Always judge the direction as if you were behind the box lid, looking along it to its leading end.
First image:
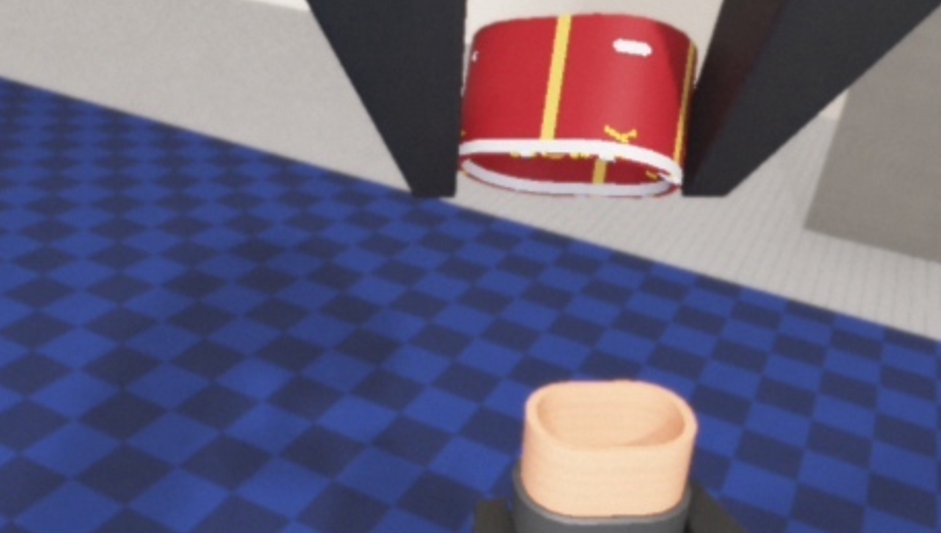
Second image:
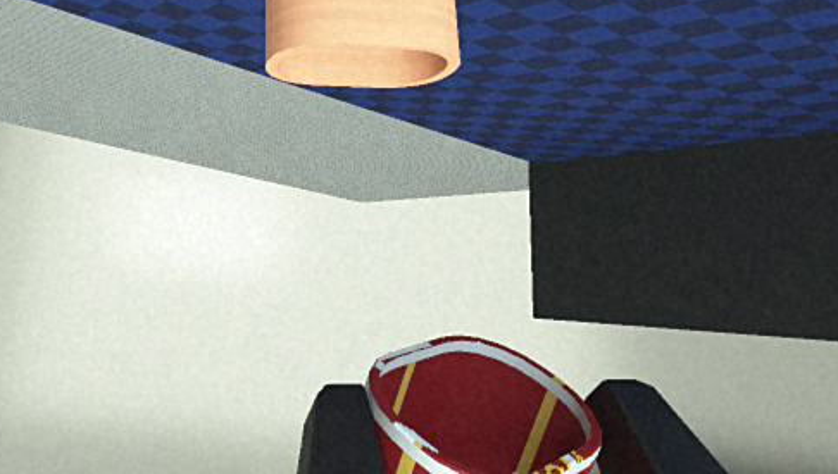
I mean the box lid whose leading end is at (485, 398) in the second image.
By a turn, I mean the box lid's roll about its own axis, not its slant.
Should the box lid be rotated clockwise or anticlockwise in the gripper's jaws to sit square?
Anticlockwise

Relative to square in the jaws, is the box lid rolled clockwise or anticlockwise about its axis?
Clockwise
